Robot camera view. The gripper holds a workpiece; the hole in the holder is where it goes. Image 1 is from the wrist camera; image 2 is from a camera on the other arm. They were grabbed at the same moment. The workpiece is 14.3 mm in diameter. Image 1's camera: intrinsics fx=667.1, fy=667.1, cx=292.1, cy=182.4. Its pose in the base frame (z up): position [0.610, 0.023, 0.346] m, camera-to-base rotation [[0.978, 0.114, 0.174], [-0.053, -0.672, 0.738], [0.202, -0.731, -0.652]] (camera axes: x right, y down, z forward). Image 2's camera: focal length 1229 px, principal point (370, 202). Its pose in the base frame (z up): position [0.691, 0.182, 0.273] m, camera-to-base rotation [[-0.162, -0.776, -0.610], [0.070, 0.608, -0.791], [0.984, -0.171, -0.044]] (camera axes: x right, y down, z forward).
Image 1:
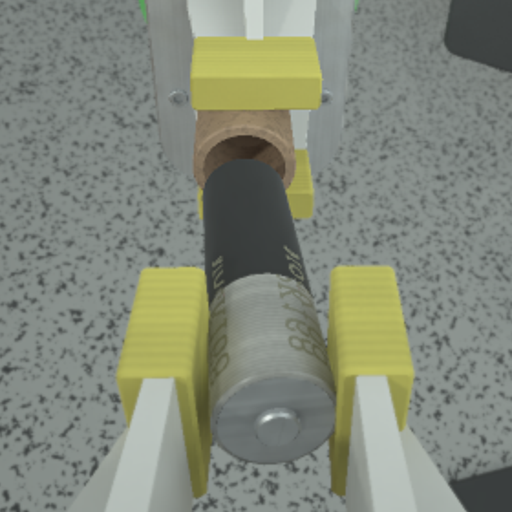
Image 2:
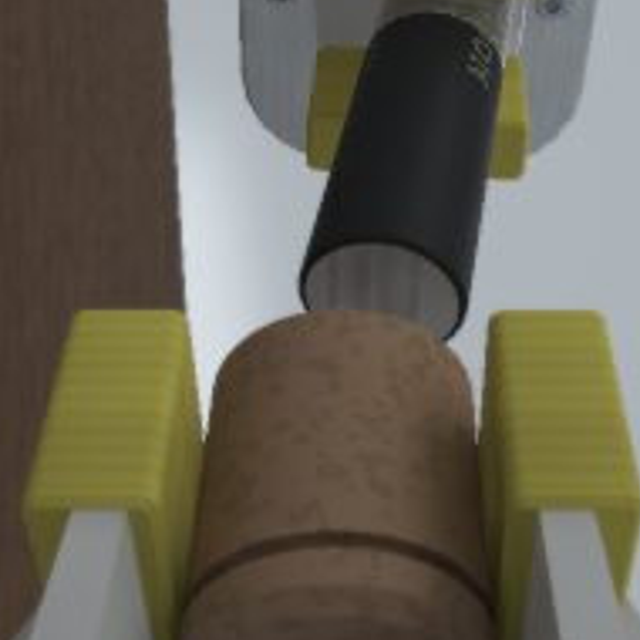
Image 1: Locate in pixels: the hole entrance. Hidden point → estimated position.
(244, 169)
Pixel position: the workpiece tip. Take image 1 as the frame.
(243, 194)
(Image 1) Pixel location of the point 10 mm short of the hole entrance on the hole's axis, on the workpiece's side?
(245, 203)
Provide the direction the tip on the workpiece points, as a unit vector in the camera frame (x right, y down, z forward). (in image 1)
[-0.13, -0.48, 0.87]
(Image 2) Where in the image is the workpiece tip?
(381, 300)
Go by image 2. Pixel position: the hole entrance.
(342, 400)
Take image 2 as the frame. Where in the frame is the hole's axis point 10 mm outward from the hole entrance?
(345, 308)
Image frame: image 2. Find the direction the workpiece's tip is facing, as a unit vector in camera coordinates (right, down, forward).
[-0.17, 0.66, -0.73]
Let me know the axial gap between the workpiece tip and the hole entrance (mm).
11.2 mm
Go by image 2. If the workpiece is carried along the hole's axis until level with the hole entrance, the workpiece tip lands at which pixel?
(382, 402)
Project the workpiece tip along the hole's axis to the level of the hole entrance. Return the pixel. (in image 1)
(243, 156)
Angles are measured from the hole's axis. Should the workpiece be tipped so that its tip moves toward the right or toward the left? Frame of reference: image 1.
Its tip should move toward the right.
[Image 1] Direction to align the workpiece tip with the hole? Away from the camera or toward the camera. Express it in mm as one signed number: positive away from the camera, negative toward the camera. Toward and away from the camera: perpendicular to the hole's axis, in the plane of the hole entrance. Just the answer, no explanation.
+3.0
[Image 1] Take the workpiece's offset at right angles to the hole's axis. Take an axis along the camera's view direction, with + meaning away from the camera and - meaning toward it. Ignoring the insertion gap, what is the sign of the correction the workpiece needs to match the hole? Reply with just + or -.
+
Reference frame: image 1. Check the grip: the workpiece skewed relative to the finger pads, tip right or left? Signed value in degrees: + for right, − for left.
-7
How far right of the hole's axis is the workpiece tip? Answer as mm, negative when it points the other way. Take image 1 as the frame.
-0.2
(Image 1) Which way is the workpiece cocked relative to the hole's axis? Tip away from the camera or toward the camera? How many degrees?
Away, 10°
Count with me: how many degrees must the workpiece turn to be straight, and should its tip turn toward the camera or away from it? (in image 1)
10 degrees, toward the camera.
